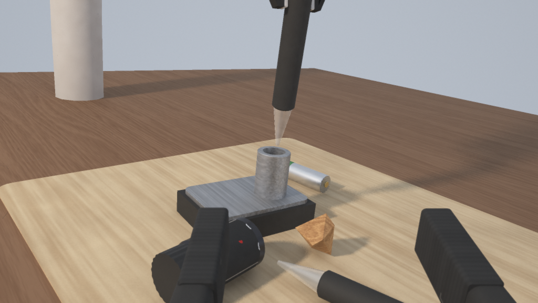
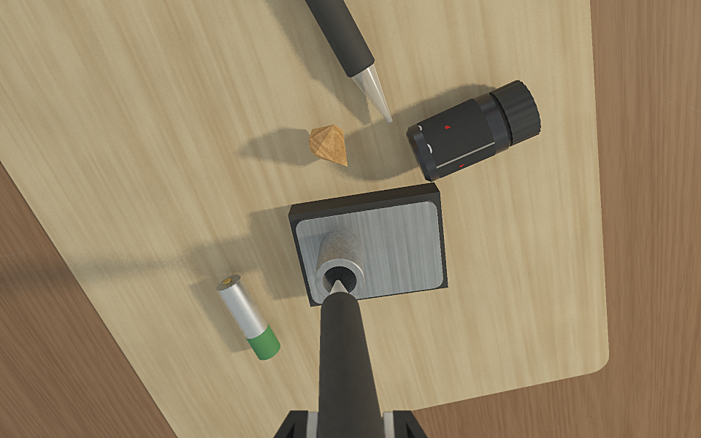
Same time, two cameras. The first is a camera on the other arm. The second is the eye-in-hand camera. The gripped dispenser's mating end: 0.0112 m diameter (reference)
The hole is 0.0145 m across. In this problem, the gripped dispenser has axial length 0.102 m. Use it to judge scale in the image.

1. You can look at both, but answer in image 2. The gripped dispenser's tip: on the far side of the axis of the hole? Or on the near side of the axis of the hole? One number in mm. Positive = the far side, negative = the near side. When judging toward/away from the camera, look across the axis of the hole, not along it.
-2
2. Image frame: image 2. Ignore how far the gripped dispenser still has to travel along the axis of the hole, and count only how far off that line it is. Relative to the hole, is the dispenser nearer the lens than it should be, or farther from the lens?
Nearer
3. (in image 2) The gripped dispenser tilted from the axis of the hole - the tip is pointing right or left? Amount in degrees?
left, 3°
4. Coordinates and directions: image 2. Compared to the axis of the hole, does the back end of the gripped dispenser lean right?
yes
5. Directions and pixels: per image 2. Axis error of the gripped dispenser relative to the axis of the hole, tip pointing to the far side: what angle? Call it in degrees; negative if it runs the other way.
12
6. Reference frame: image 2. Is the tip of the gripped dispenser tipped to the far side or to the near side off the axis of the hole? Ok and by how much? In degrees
far side, 12°
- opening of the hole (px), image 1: [274, 151]
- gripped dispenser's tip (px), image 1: [277, 144]
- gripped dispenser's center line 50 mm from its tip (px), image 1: [288, 67]
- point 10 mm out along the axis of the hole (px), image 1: [275, 135]
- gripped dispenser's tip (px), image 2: [337, 282]
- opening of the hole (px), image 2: [339, 281]
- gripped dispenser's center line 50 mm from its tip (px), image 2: [343, 343]
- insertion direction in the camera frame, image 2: [0.00, -0.40, 0.92]
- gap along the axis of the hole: 5 mm
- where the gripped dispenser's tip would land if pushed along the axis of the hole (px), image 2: [338, 276]
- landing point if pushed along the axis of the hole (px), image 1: [276, 152]
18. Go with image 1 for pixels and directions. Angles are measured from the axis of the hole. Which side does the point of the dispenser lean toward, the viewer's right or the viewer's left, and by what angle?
The viewer's left, 2°
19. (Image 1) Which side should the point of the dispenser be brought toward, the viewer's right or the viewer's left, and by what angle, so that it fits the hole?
The viewer's right, 2°
